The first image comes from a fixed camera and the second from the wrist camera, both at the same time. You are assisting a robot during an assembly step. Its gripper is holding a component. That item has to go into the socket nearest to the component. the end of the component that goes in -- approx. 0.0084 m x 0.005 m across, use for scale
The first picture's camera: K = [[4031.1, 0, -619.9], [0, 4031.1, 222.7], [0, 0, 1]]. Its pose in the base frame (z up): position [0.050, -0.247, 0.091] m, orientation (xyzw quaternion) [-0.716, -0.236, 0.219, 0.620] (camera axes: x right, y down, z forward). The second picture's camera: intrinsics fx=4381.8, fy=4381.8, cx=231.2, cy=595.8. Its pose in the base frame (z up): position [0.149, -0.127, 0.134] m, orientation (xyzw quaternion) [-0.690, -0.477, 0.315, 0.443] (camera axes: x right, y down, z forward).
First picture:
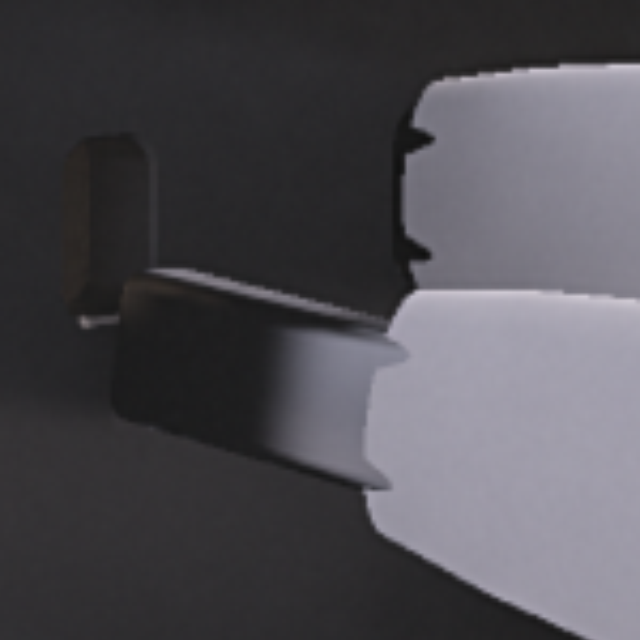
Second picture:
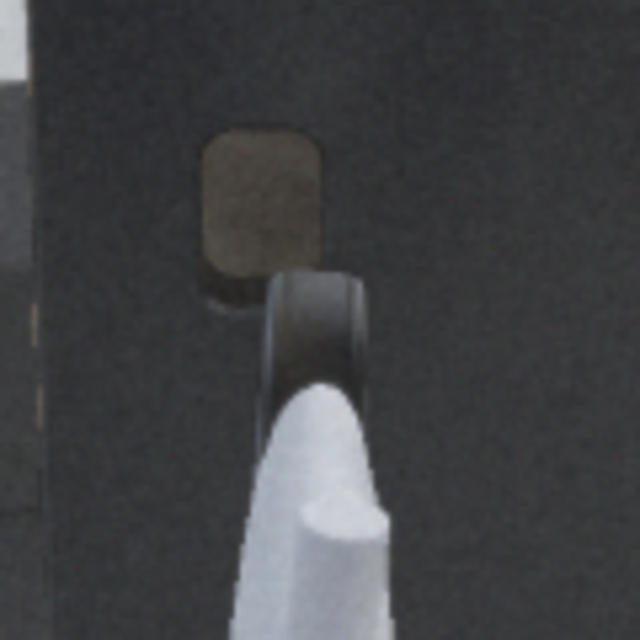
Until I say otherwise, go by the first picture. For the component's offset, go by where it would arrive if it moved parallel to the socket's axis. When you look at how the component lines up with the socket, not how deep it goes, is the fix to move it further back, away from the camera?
No

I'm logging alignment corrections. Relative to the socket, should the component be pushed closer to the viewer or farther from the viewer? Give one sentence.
It should be pushed closer to the viewer.

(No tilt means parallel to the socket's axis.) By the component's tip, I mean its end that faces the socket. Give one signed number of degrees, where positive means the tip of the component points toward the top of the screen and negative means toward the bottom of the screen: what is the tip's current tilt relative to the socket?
3

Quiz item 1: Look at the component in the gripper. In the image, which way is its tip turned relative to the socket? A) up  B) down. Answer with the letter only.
A

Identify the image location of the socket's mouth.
(110, 229)

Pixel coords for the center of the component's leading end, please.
(149, 343)

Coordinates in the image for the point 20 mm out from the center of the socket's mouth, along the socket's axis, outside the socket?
(382, 271)

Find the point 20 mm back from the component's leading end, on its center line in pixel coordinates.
(419, 417)

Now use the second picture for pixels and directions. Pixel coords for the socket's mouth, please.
(261, 222)

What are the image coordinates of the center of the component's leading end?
(310, 342)

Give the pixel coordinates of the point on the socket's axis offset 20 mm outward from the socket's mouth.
(259, 362)

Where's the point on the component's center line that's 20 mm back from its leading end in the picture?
(309, 512)

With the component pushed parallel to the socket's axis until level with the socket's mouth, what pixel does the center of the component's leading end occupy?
(310, 340)

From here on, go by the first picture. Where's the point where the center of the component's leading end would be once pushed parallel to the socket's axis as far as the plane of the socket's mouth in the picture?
(144, 342)
